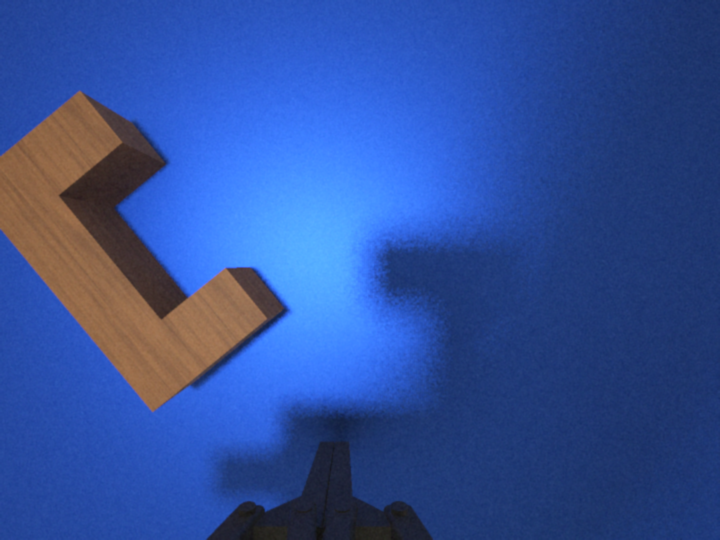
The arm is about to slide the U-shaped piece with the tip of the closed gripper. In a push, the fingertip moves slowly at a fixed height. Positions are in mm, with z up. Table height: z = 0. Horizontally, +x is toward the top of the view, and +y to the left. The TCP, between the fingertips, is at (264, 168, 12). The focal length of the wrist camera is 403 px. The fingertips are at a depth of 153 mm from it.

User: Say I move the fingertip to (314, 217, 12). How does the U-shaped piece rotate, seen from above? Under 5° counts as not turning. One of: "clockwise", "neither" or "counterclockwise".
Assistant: neither
